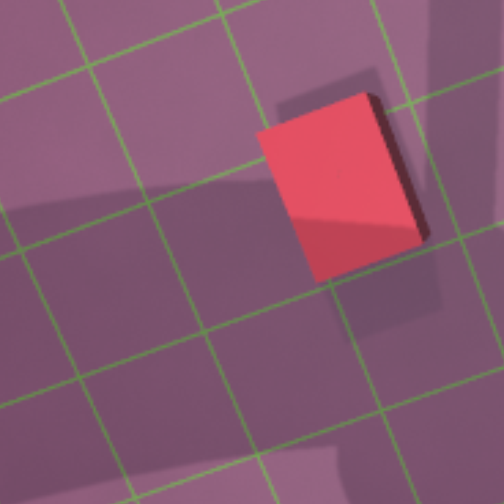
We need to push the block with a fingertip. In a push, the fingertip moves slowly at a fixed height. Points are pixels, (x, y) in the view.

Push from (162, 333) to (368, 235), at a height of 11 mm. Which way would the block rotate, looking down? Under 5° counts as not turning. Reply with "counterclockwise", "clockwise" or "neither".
counterclockwise
